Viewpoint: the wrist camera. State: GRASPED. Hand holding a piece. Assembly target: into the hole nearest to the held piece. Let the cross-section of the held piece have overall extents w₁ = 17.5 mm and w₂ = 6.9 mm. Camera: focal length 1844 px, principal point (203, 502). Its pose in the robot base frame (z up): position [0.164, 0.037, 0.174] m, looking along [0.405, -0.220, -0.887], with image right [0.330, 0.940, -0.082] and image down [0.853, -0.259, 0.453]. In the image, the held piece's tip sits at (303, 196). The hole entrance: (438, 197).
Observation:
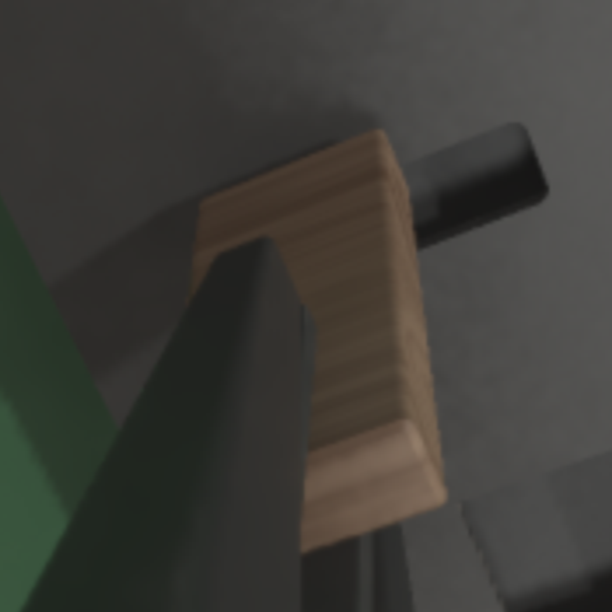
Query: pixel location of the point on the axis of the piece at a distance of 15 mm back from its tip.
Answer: (303, 265)

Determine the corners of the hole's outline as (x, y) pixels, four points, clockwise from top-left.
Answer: (325, 195), (522, 116), (553, 198), (358, 274)

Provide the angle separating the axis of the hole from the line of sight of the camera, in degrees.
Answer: 18

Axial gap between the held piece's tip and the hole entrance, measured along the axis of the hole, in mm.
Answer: 3.6 mm

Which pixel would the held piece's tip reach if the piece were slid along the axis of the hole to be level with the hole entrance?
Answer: (304, 183)

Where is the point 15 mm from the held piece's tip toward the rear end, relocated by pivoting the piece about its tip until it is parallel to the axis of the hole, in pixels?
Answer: (297, 252)

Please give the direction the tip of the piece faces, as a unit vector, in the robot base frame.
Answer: [-0.08, -0.01, -1.00]

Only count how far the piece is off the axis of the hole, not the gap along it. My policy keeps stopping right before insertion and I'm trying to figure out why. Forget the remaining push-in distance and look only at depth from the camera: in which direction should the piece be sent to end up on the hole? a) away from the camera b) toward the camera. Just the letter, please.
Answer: a

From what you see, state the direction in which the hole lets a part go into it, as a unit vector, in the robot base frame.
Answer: [0.00, 0.00, -1.00]

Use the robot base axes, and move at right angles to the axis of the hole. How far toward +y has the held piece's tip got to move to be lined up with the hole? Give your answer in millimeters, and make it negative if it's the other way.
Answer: 11.0

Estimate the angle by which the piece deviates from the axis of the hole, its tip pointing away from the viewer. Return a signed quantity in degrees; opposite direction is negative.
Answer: -4

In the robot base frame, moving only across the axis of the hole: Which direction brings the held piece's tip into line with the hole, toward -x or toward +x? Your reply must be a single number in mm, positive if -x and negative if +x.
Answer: -4.9

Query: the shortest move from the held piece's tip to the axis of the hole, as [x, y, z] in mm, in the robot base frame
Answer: [4.9, 11.0, 0.0]

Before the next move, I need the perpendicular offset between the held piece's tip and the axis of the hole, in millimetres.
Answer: 12.0
